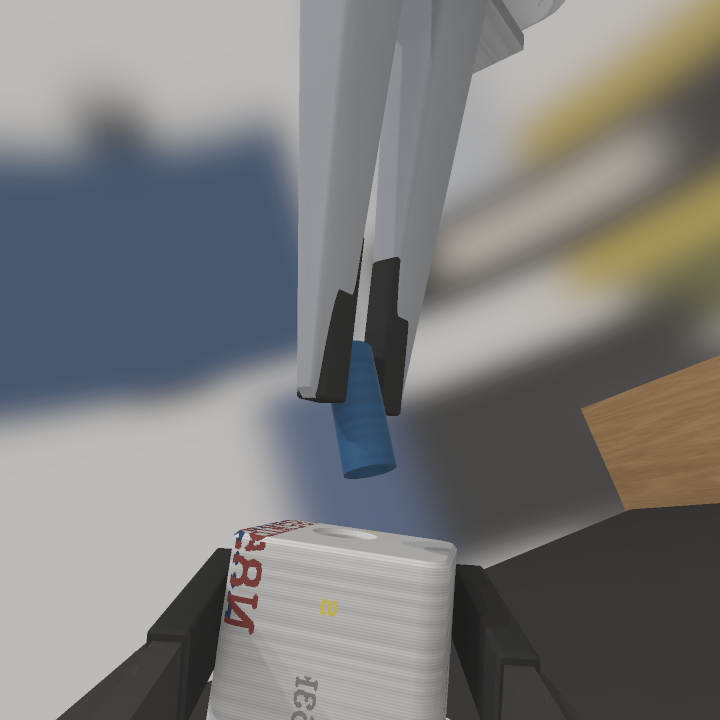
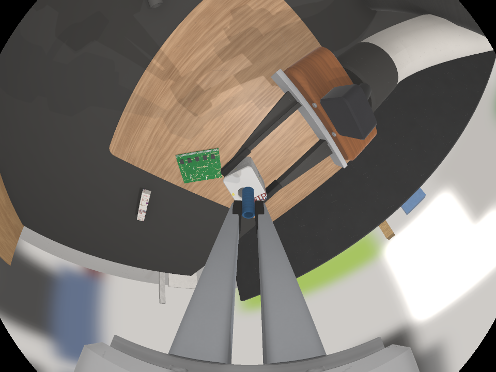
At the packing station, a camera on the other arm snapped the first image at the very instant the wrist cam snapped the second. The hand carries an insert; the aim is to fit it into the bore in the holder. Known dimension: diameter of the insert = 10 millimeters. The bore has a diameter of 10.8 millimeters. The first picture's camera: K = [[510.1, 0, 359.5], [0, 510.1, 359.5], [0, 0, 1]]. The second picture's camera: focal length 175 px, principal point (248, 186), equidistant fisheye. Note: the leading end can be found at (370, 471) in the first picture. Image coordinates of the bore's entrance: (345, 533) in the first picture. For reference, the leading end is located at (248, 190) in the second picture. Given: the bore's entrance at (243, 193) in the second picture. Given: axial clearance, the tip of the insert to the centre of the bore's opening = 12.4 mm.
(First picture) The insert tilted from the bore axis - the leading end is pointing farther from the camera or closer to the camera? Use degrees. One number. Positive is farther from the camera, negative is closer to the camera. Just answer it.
-14
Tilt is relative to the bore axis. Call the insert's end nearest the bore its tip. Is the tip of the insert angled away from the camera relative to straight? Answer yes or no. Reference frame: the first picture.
no
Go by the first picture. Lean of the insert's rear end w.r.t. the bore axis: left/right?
left
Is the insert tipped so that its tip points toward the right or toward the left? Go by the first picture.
Its tip points toward the right.
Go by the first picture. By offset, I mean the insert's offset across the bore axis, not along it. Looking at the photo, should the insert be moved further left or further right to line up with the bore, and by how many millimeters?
Further left, 3.5 mm
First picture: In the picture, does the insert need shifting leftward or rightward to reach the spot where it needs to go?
It needs shifting leftward.
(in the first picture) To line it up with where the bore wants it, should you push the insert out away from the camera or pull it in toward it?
Push out
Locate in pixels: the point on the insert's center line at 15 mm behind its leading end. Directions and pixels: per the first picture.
(355, 395)
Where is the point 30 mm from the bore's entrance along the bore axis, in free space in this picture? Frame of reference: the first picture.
(361, 382)
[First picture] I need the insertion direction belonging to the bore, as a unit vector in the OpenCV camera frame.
[-0.11, 0.97, -0.20]
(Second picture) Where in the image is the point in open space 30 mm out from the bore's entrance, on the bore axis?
(242, 210)
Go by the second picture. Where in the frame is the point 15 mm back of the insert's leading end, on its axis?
(248, 204)
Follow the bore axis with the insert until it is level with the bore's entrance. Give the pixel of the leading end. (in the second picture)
(248, 184)
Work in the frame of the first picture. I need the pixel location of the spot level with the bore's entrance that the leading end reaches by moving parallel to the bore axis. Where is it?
(363, 542)
